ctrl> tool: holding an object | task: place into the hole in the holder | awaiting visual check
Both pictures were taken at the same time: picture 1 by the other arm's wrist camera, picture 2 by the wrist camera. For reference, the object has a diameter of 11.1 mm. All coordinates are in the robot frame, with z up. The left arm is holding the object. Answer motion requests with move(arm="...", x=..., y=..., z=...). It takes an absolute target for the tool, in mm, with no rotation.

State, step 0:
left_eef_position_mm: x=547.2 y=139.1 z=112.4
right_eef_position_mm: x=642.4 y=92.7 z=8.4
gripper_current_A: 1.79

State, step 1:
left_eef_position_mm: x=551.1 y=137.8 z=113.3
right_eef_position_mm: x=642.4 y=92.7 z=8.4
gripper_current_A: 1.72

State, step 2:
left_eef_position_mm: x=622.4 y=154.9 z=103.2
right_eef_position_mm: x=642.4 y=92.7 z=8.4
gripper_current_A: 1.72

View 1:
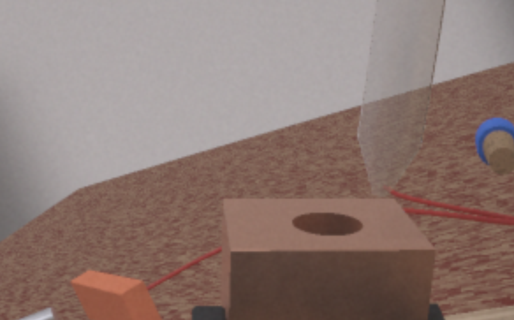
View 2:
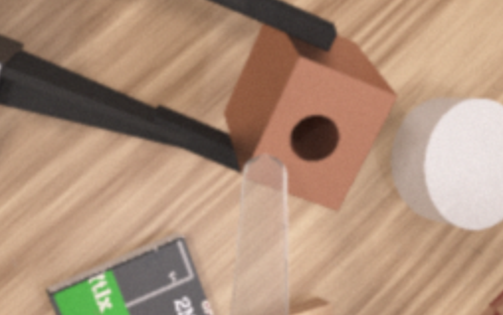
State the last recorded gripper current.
1.72 A
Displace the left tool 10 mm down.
move(arm="left", x=622.4, y=154.9, z=93.2)
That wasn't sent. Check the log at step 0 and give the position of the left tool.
x=547.2 y=139.1 z=112.4
